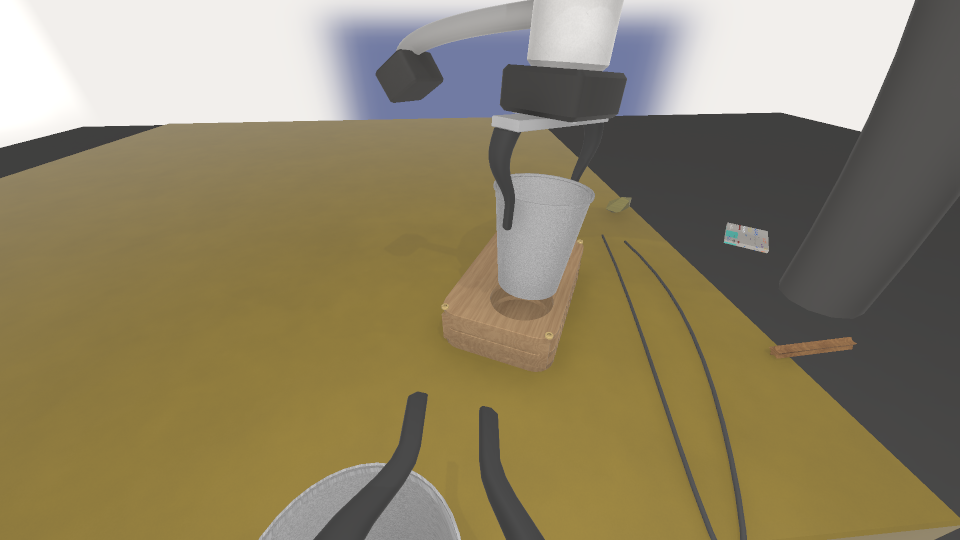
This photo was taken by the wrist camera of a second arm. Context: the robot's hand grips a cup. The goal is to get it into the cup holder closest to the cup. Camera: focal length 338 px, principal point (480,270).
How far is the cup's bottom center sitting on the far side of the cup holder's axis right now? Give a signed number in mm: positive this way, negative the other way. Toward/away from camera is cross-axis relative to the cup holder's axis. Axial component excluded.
8.7

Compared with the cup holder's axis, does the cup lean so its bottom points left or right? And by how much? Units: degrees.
left, 3°

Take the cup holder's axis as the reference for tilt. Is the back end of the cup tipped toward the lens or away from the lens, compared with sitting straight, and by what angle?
Away from the lens, 4°

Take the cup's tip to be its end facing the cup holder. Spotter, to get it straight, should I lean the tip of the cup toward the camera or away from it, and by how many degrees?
Away from the camera, 4°

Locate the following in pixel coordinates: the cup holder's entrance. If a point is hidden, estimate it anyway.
(521,298)

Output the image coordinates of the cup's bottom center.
(527,282)

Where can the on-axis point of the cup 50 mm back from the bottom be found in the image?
(536,229)

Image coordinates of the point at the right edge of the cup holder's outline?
(553,301)

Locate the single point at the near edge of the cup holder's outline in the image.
(519,320)

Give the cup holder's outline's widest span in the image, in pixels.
64 px

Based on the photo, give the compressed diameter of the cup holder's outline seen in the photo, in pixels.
40 px

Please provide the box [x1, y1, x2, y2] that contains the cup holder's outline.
[490, 279, 553, 320]

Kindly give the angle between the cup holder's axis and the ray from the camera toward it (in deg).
50°

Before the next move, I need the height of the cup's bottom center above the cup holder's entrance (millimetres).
11.1 mm

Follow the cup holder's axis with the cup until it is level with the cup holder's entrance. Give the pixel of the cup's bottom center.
(526,292)
